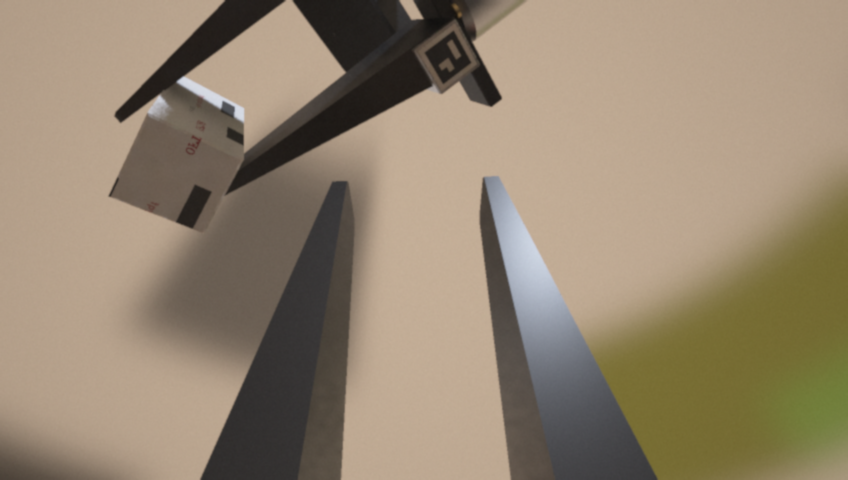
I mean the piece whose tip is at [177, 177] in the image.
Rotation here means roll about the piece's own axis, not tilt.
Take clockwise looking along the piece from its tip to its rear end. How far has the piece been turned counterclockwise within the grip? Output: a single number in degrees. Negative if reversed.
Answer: 24
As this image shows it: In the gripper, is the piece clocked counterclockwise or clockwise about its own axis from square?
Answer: Counterclockwise
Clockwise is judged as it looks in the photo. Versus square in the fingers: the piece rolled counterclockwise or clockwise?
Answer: Counterclockwise
